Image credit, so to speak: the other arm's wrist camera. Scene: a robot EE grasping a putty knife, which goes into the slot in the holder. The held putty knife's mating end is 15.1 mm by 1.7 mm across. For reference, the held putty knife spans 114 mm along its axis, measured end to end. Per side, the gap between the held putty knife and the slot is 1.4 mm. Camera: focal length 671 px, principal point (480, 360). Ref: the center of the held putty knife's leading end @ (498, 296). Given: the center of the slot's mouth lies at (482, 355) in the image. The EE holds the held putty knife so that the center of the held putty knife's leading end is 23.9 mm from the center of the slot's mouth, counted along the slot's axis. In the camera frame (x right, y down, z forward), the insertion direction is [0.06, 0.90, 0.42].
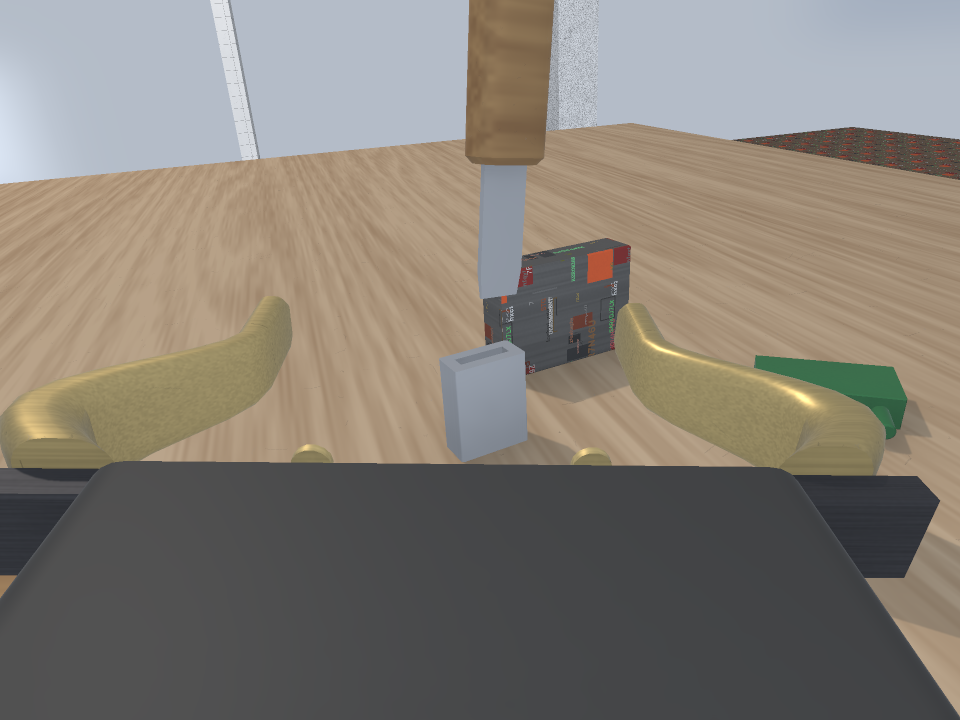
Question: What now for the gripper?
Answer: Tilt the putty knife's tail end 5 degrees left and 6 degrees to the near side, pivoting on its tip. Turn it 8 degrees clockwise, as seen from its tail end. Move the putty knife 0.0062 m left and 0.0099 m to the far side. Then push it straight in.
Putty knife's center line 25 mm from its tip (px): (502, 211)
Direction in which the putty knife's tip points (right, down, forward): [-0.04, 0.94, 0.33]
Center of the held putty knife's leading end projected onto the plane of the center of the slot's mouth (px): (501, 367)
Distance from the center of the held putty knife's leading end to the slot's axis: 0.0117 m
